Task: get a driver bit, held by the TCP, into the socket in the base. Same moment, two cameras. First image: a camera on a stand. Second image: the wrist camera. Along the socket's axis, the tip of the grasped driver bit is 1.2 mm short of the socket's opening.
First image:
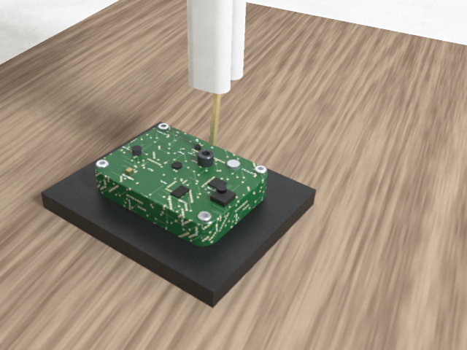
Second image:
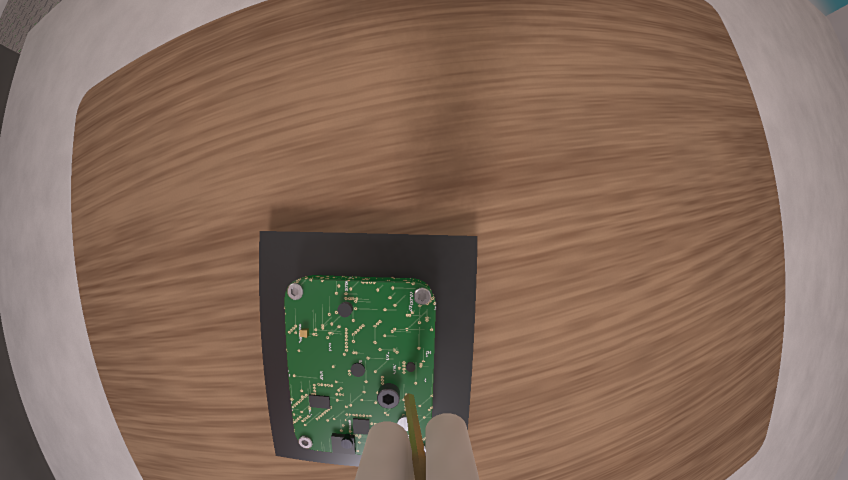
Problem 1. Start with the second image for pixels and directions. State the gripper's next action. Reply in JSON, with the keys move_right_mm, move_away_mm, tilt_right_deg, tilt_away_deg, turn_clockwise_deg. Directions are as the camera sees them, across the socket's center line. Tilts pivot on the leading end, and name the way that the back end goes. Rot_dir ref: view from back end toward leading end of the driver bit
{"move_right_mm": -8.4, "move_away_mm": 2.1, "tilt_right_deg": -4, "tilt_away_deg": 0, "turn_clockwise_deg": 11}
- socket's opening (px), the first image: (205, 153)
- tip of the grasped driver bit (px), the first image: (212, 144)
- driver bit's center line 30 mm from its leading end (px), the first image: (216, 96)
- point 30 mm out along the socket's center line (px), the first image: (207, 106)
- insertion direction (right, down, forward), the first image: [-0.05, 0.81, 0.59]
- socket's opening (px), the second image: (388, 399)
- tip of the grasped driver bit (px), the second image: (409, 397)
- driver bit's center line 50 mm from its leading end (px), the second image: (422, 476)
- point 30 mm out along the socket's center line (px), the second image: (382, 438)
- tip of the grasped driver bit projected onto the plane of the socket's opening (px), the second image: (409, 396)
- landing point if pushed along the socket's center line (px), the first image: (212, 146)

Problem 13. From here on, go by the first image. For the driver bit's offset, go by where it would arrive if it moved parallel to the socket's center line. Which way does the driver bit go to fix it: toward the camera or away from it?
Toward the camera, 7.8 mm.

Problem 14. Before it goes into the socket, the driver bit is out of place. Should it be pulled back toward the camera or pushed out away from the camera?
Pulled back

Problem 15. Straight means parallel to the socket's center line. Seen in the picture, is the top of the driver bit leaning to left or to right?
right
